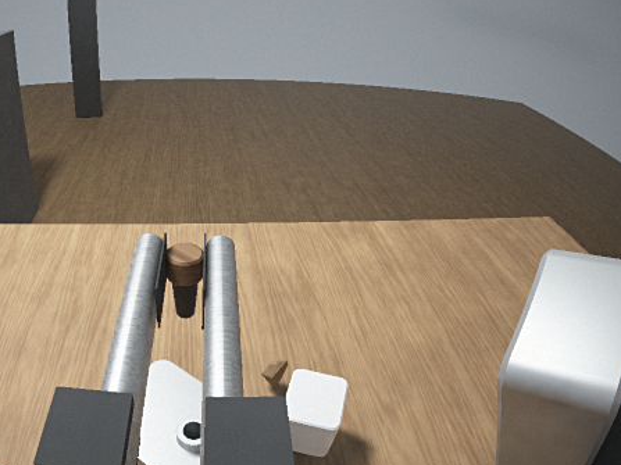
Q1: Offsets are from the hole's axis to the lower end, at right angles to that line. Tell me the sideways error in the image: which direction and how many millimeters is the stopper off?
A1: Left, 3 mm

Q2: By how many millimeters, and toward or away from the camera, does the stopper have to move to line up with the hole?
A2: 18 mm toward the camera.

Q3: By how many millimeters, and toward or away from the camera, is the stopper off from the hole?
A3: 18 mm away from the camera.

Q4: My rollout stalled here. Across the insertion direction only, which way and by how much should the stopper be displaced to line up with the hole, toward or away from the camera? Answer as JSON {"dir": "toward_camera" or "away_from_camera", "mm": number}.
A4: {"dir": "toward_camera", "mm": 18}
